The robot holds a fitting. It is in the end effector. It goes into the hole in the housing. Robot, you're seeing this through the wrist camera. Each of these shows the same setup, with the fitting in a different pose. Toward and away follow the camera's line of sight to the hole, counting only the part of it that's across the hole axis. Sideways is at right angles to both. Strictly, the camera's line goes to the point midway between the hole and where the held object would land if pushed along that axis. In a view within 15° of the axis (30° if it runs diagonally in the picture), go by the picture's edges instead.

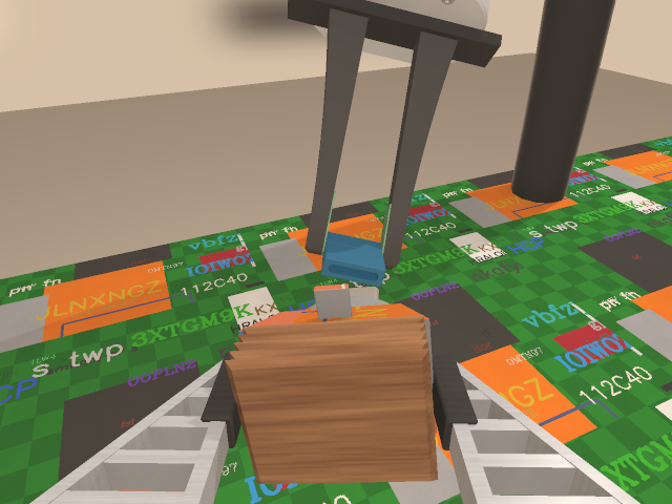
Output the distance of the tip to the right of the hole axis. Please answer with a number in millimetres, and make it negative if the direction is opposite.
-0.5
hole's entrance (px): (353, 272)
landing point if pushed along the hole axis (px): (352, 277)

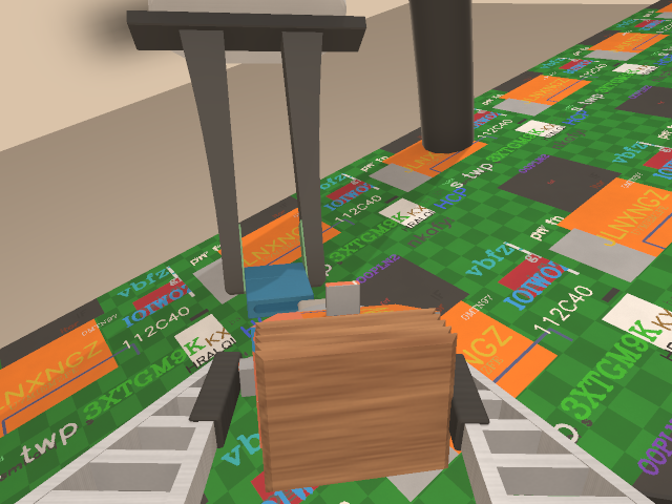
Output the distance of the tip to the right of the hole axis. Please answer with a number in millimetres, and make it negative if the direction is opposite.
+13.3
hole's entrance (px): (281, 306)
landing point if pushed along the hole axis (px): (323, 301)

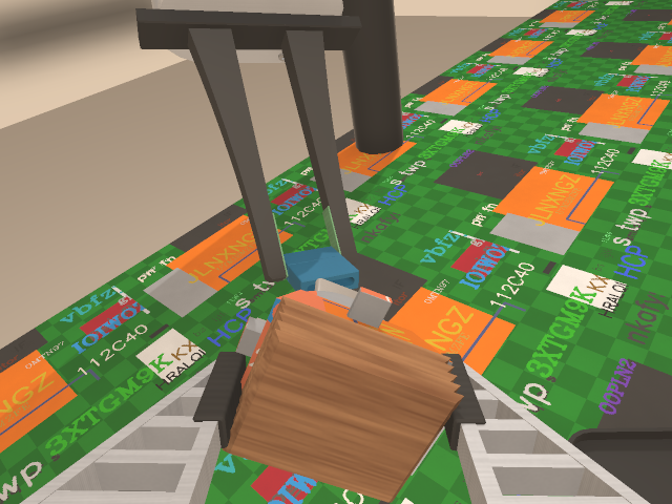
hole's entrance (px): (331, 285)
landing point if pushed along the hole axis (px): (330, 278)

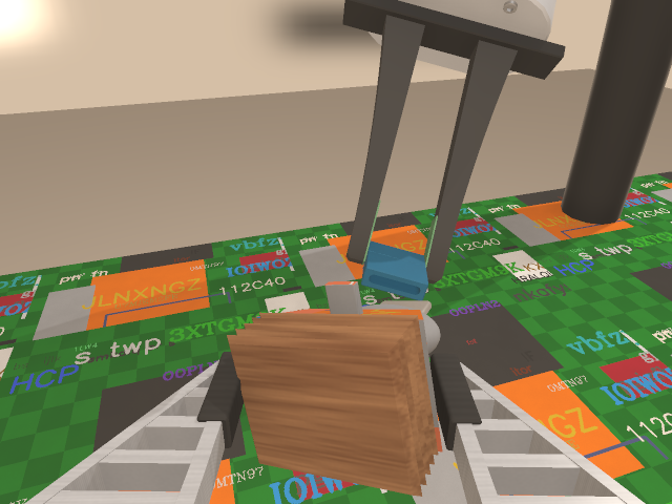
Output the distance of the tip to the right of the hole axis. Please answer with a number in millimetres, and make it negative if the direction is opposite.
+3.6
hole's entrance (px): (394, 284)
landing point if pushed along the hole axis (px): (405, 293)
